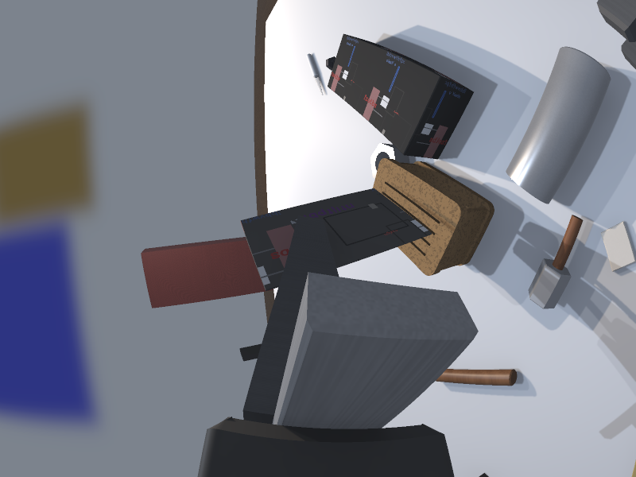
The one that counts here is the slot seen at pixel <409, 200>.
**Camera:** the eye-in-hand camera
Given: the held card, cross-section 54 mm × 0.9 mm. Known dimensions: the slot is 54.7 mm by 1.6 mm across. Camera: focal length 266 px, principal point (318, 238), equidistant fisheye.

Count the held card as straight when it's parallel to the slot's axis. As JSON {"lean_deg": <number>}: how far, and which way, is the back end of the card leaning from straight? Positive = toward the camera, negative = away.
{"lean_deg": -6}
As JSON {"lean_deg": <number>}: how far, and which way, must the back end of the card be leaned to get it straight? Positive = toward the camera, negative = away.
{"lean_deg": 6}
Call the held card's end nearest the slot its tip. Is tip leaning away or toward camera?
toward
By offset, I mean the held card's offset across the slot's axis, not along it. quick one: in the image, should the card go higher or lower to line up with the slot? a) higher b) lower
a
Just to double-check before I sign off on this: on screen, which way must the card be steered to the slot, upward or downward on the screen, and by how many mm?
Upward, 5 mm
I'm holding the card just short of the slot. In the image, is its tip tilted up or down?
Up
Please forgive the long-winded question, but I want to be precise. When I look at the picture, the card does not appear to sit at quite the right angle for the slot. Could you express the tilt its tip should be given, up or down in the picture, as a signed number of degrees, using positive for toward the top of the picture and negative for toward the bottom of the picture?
-9°
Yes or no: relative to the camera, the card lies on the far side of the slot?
No
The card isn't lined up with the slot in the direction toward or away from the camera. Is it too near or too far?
Too near
